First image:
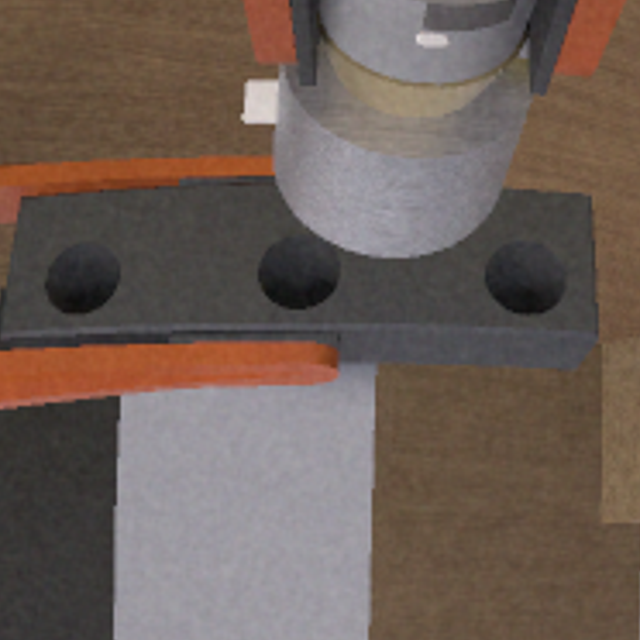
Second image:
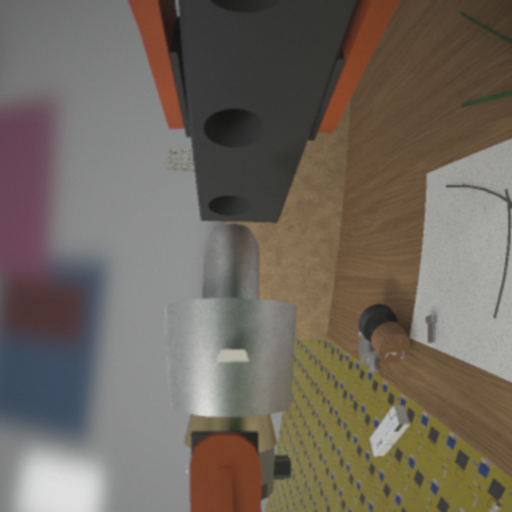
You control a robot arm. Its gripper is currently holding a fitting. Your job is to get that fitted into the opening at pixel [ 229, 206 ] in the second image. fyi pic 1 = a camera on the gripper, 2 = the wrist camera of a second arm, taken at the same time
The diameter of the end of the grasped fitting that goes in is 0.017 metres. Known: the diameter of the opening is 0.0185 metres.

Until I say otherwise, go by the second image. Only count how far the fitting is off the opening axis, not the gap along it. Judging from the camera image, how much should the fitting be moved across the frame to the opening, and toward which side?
0.9 mm toward the left
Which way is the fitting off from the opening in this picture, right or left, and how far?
Right, 0.9 mm
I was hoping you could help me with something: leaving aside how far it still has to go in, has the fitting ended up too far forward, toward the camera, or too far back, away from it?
forward
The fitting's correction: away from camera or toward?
Away from the camera.
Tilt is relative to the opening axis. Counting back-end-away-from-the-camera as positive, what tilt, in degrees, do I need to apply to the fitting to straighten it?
-5 degrees
